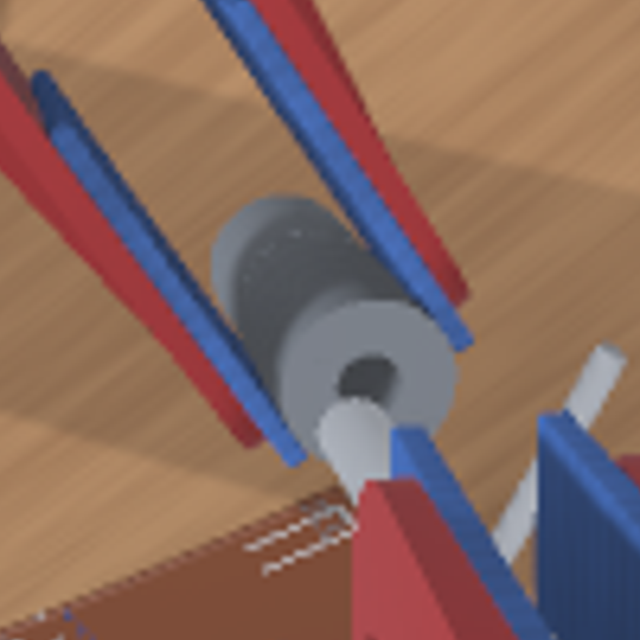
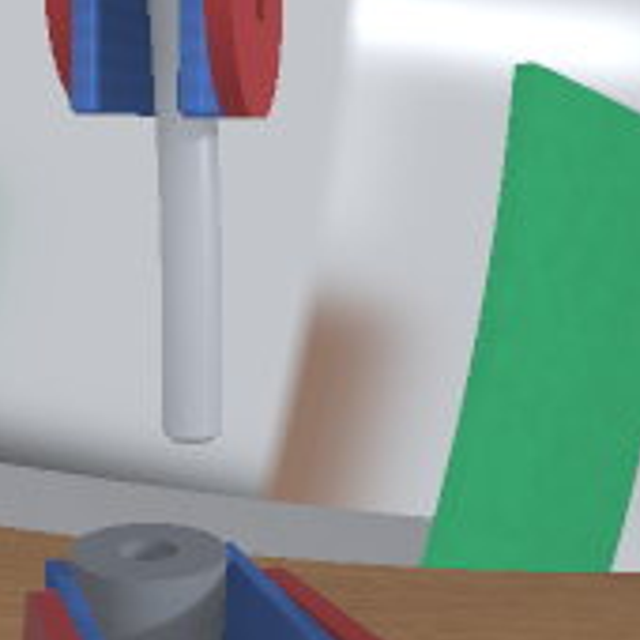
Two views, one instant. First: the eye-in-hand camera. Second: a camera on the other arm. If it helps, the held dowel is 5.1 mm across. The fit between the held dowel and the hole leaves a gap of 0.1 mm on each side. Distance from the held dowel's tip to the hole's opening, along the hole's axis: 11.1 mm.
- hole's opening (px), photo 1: [369, 385]
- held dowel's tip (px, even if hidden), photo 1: [350, 427]
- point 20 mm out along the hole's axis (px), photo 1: [441, 485]
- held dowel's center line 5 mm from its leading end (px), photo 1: [367, 452]
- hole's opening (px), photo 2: [148, 549]
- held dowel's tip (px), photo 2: [192, 438]
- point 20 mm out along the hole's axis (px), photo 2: [149, 332]
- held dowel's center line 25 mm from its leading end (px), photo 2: [187, 140]
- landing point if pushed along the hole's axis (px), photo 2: [189, 559]
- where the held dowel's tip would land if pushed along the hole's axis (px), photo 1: [317, 376]
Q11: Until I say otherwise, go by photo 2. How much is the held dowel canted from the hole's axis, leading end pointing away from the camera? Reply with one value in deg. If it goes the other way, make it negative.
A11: 1.5
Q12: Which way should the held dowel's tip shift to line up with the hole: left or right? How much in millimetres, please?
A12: left, 4 mm
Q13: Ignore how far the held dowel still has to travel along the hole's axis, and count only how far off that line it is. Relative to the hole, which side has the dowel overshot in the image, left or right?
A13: Right
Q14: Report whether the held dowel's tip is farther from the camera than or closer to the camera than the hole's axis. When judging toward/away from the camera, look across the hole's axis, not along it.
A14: closer
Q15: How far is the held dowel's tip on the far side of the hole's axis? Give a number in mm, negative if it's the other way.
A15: -2
